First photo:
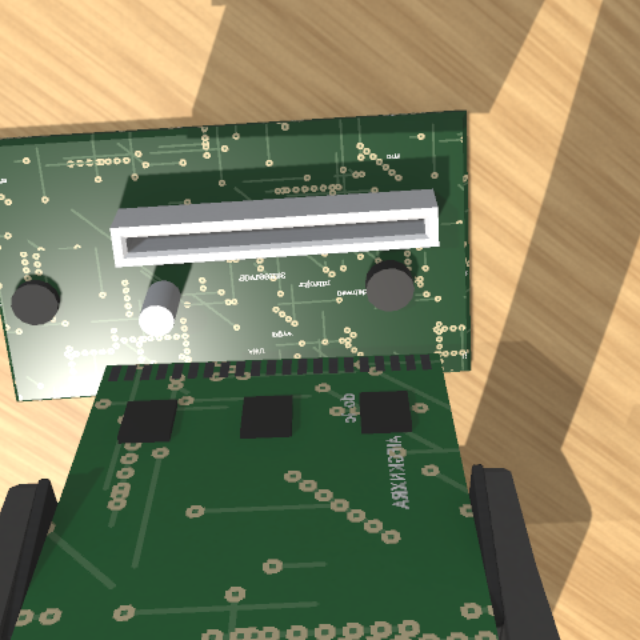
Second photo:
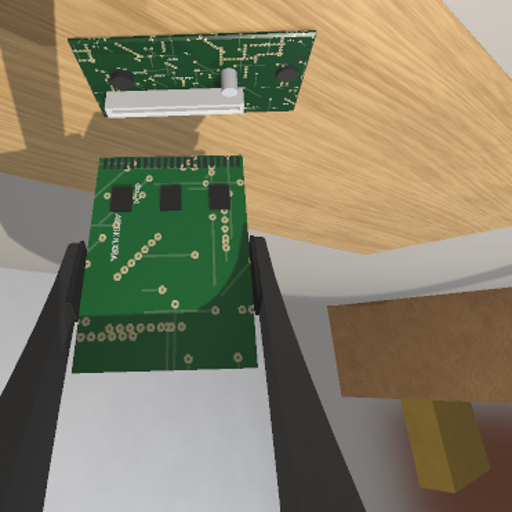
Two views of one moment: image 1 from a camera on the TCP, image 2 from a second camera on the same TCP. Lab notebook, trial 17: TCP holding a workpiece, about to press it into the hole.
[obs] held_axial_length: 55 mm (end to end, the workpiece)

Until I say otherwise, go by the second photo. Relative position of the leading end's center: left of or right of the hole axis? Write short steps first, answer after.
Leading end at [171, 157], hole at [175, 111]
Gap along the axis ≈ 21.3 mm
Pushed straight in, it lands at [173, 98]
Its miss has a component of 2.3 px left
Scale that way ≈ 2.93 px/mm
Offset = 2.3 / 2.93 = 0.8 mm
Answer: left
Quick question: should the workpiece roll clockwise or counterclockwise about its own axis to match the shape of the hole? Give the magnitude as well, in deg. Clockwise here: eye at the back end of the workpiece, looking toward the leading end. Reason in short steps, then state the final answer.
Across its leading end, its midline runs from [101, 158] to [241, 155]
Matched to the hole, that would run from [101, 159] to [241, 154]
So it's rolled about 2° clockwise
Answer: 2° counterclockwise
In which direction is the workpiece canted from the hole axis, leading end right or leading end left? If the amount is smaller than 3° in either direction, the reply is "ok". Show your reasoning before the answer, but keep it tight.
Leading end at [171, 157]
50 mm back along its center line: [166, 347]
If it were straight, that would be at [166, 347]
The difference has a component of 0.0 px left
At about 4.17 px/mm, that's 0.0 / 4.17 = 0.0 mm
Its back end leans asin(0.0 / 50) = 0° that way
Answer: ok
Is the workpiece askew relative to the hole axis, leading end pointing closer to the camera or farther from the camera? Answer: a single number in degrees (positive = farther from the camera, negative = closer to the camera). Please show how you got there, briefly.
If it were straight, the workpiece would be seen about 66° from end-on
It's seen about 66° from end-on
Its back end leans 66 - 66 = 0°
Answer: 0
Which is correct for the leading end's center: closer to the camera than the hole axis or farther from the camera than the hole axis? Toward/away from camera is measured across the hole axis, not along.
closer
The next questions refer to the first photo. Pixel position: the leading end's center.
[274, 363]
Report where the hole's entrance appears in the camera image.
[276, 237]
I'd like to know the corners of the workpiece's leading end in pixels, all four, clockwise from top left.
[108, 364], [437, 352], [437, 363], [110, 375]
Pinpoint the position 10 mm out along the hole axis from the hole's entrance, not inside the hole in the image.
[273, 268]
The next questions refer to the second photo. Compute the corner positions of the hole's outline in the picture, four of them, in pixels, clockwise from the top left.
[111, 111], [238, 107], [238, 110], [112, 114]
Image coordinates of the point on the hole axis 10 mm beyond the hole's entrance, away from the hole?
[174, 136]
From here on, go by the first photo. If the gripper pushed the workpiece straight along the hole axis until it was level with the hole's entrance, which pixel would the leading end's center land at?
[279, 286]
